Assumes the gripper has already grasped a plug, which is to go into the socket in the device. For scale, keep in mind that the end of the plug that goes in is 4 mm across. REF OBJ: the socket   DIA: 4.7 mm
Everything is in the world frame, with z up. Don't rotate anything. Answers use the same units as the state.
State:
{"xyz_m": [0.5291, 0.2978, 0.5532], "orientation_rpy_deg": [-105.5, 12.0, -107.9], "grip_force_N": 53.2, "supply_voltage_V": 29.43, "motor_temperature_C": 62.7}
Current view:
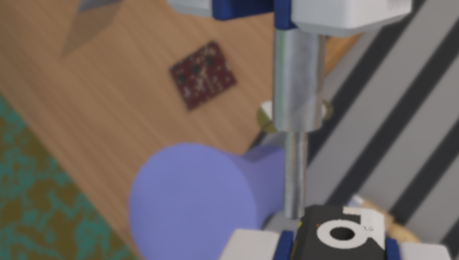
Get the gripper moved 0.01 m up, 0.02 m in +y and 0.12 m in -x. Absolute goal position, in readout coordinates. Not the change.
[0.4091, 0.3178, 0.5632]
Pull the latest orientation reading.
[-105.5, 12.0, -107.9]
